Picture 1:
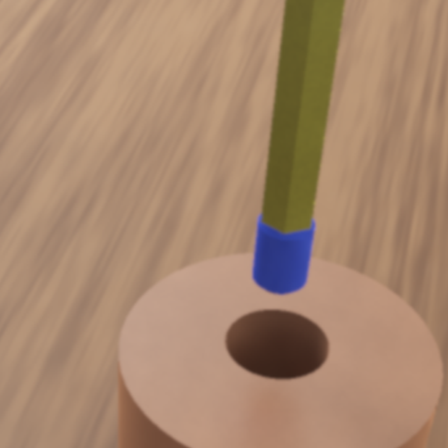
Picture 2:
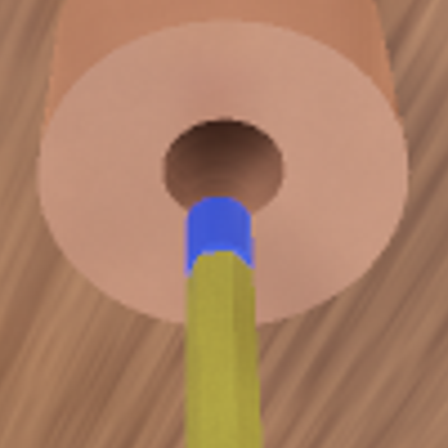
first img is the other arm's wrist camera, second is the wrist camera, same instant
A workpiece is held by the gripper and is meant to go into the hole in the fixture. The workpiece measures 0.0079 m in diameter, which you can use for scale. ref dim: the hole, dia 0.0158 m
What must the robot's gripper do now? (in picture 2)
It's lined up and straight, so guide it straight in.
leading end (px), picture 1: [278, 281]
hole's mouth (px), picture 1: [277, 343]
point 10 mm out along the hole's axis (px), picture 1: [284, 292]
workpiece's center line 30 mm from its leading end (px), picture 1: [303, 95]
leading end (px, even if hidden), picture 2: [218, 218]
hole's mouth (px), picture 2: [223, 170]
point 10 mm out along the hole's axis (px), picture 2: [224, 216]
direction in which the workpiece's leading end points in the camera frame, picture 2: [0.01, -0.57, 0.82]
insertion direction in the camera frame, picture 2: [0.00, -0.56, 0.83]
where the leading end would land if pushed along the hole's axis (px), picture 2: [217, 166]
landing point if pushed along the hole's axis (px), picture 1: [271, 340]
